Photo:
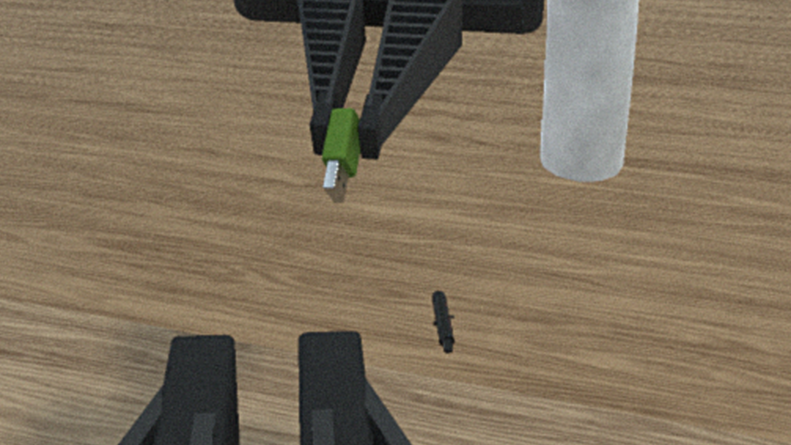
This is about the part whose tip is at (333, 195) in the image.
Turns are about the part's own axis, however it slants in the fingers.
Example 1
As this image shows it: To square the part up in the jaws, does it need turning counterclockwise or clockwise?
Clockwise

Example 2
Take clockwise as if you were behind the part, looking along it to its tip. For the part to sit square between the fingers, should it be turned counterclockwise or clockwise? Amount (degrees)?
Counterclockwise, 12.5°
